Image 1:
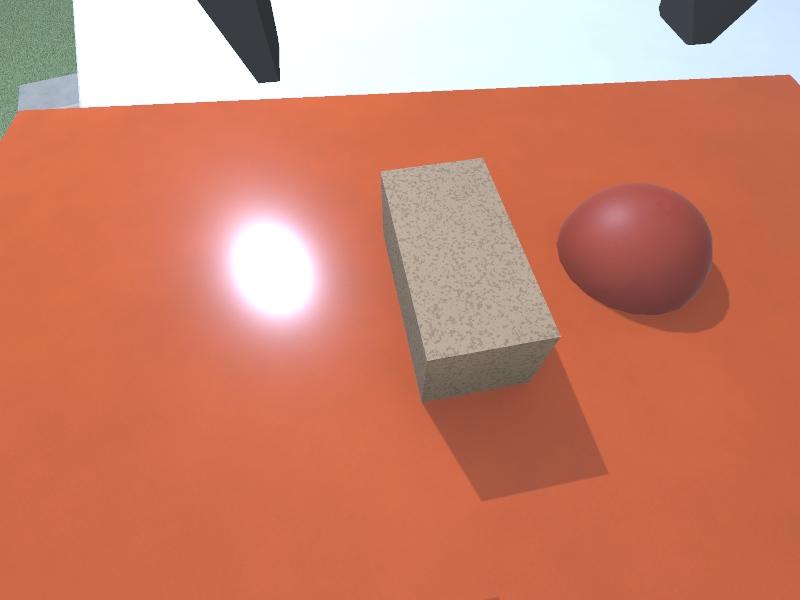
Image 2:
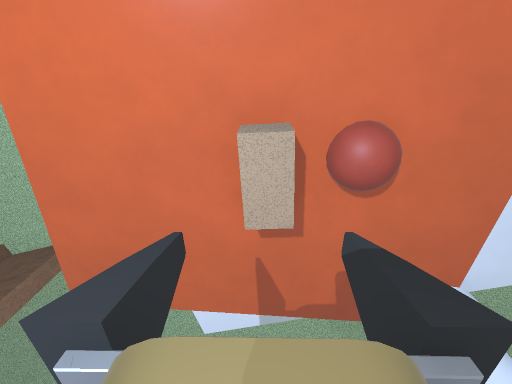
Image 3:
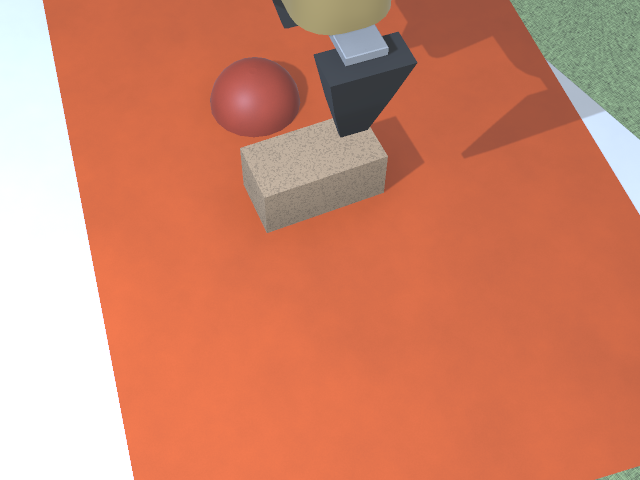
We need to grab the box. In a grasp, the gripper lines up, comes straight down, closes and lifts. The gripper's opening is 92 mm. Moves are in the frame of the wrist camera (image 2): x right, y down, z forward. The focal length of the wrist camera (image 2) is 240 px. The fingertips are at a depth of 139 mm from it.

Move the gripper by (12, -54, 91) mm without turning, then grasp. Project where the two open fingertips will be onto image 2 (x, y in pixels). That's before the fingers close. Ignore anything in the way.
(224, 166) and (320, 166)

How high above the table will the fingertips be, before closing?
12 mm

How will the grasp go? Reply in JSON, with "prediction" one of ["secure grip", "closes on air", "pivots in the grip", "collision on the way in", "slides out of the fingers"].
{"prediction": "secure grip"}
